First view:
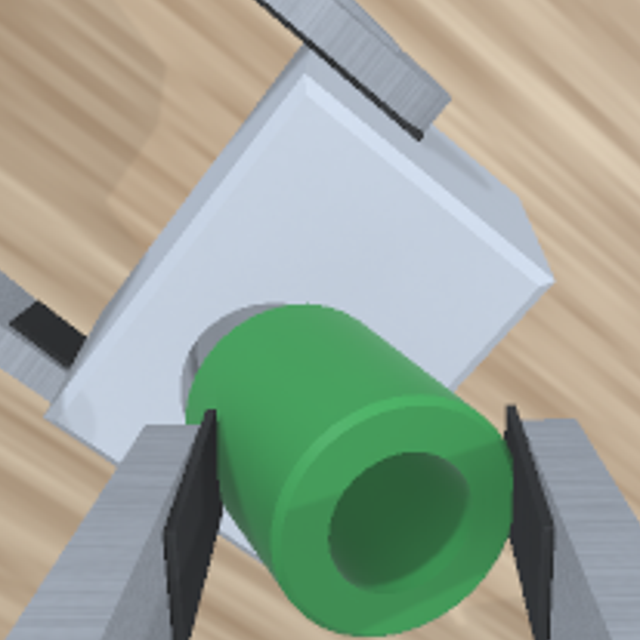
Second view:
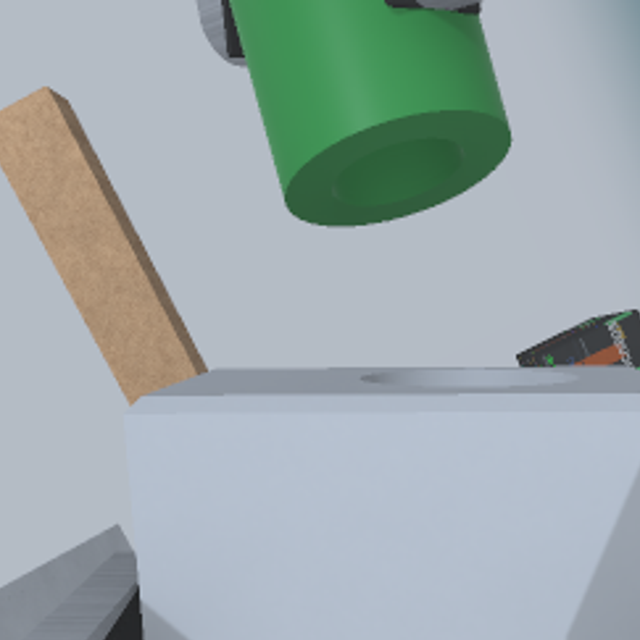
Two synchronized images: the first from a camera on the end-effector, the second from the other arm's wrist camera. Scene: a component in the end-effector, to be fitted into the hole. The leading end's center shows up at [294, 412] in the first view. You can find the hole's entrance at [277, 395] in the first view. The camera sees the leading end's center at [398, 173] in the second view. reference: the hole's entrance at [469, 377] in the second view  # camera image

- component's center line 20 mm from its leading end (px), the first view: [377, 498]
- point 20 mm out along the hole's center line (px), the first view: [265, 478]
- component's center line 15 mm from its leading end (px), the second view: [354, 13]
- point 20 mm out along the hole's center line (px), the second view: [470, 153]
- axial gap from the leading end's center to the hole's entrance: 18.2 mm
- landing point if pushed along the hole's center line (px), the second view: [401, 378]
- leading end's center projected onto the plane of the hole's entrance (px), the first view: [302, 343]
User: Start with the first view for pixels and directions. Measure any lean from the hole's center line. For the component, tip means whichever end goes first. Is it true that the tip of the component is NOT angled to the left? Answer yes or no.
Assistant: no
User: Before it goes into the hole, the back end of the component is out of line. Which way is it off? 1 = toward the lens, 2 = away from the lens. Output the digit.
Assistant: 1
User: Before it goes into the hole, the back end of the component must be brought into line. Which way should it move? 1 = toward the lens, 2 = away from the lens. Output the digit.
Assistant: 2
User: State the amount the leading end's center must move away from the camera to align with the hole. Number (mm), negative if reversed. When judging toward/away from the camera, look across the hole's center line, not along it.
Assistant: 6.5
